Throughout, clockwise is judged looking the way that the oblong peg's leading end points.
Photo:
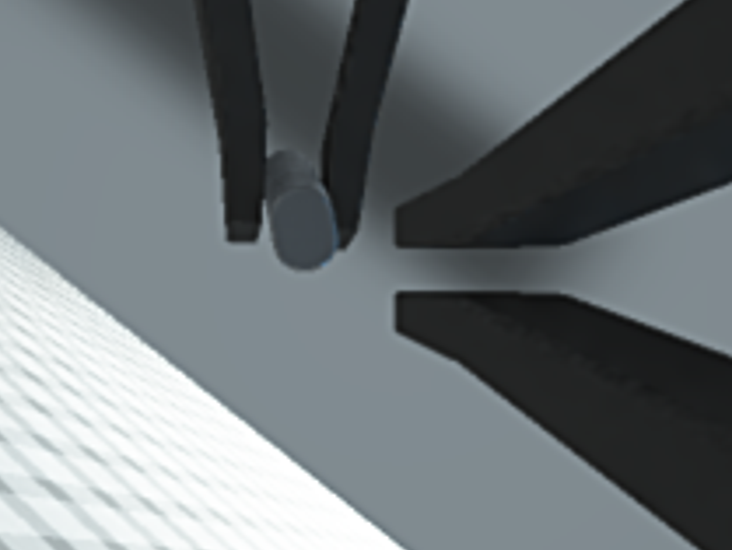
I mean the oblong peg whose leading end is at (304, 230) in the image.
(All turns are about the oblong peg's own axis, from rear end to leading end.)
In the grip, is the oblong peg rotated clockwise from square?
yes

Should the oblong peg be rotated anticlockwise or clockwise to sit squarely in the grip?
anticlockwise
